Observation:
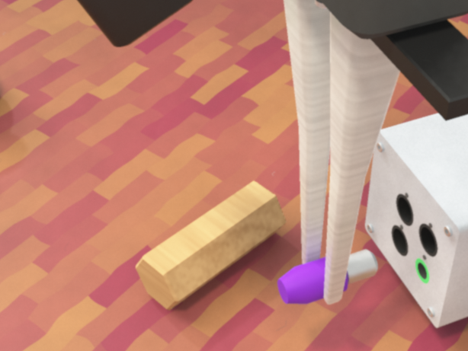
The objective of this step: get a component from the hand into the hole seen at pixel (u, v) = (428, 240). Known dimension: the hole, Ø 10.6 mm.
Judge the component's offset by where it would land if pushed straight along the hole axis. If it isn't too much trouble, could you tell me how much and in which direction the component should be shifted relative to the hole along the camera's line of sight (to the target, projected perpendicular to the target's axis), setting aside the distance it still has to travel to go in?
8.1 mm away from the camera
